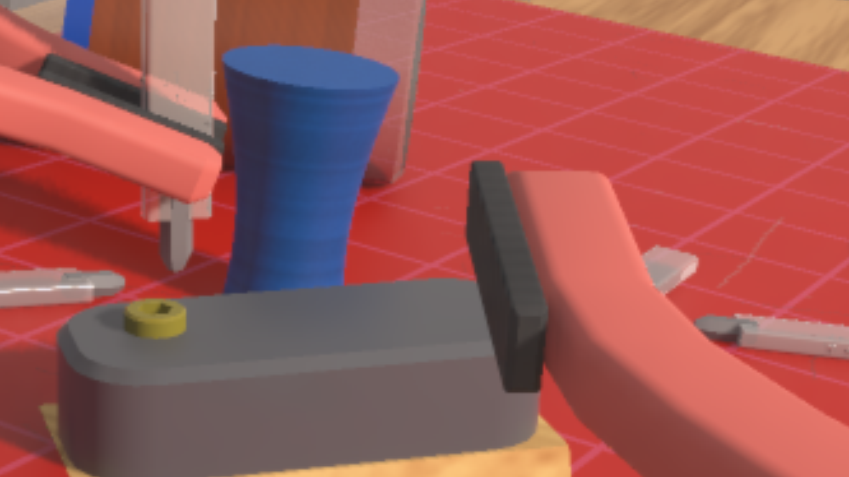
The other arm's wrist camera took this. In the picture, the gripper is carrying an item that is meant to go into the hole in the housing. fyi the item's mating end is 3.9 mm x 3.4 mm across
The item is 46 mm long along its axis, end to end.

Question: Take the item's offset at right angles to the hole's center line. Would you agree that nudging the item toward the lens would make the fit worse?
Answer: Yes
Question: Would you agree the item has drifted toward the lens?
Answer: Yes
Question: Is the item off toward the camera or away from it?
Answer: toward
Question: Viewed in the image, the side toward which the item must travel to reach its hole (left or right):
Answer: Left
